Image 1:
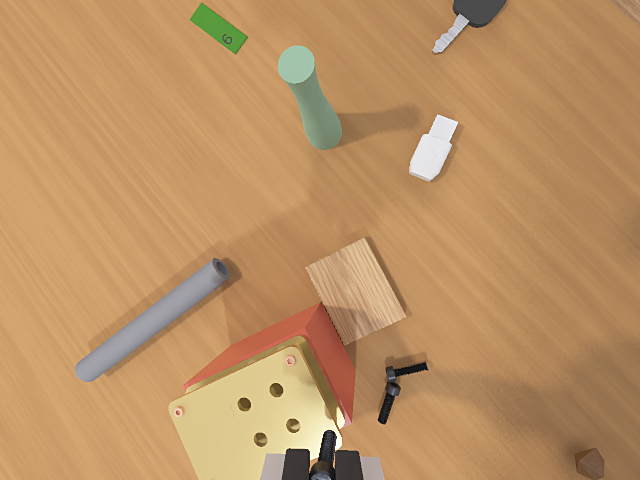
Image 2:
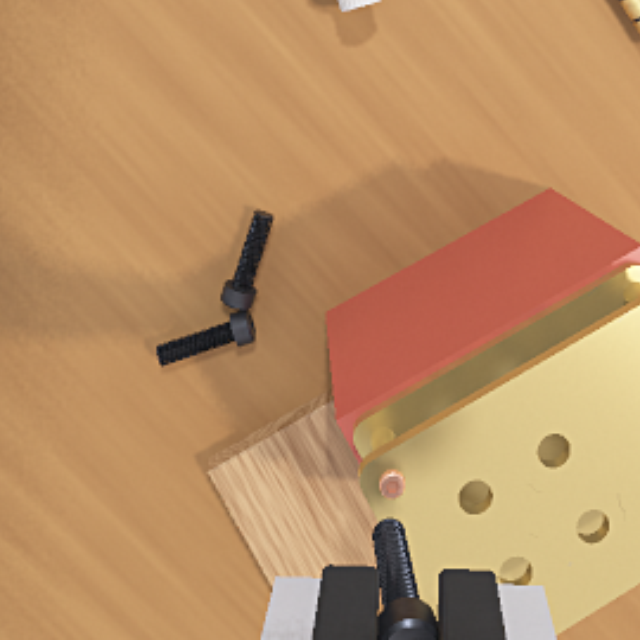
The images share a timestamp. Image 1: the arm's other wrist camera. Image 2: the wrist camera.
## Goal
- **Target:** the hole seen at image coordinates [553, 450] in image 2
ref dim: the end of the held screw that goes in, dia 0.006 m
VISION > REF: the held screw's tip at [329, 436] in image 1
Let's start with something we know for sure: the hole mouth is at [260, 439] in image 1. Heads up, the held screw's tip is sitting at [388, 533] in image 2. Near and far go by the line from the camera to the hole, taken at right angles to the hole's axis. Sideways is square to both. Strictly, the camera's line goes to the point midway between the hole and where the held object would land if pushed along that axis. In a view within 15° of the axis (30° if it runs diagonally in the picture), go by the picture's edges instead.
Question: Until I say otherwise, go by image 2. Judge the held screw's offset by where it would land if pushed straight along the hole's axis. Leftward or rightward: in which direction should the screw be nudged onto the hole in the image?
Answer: Rightward
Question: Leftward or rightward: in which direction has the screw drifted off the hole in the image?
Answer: Leftward
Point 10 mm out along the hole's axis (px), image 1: [252, 454]
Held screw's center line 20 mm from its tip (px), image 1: [323, 472]
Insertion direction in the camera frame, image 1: [0.16, 0.01, 0.99]
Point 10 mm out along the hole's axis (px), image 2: [573, 482]
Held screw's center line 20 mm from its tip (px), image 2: [404, 622]
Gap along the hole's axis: 6.4 mm
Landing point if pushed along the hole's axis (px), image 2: [384, 510]
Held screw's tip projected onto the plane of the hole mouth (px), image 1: [331, 426]
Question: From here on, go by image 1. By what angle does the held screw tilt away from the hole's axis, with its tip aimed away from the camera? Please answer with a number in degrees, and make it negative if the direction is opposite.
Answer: 0
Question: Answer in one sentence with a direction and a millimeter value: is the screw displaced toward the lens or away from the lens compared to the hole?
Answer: It is displaced 19.0 mm toward the lens.
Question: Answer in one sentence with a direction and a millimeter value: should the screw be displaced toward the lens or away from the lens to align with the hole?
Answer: It should be displaced 19.0 mm away from the lens.
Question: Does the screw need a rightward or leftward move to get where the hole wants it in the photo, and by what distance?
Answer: Leftward, 27.5 mm
